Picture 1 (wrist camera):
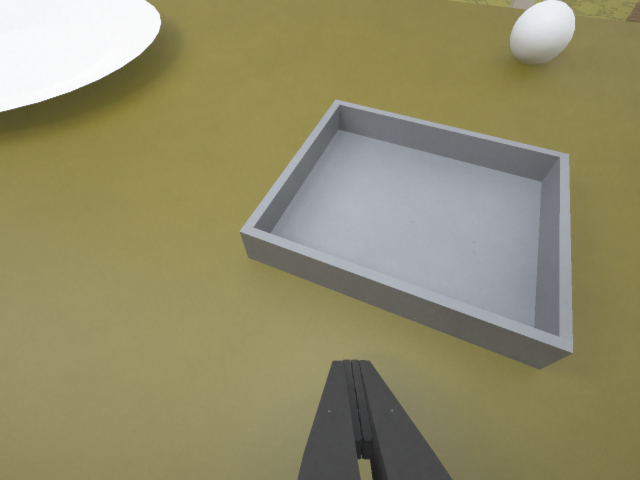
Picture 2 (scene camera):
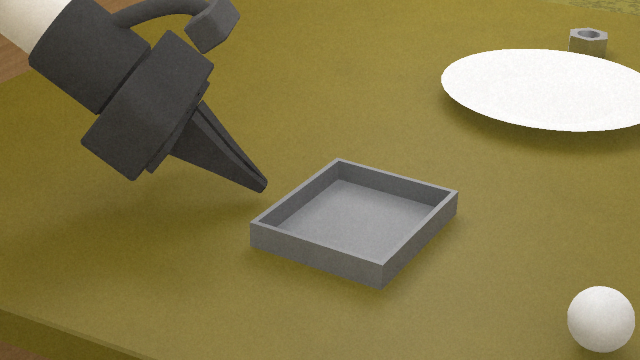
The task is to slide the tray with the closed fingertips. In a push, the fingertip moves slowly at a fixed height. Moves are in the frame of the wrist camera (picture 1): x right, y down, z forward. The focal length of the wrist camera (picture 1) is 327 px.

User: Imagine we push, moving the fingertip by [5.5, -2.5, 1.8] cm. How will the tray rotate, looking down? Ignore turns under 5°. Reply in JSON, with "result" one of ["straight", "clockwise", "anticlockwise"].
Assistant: {"result": "anticlockwise"}
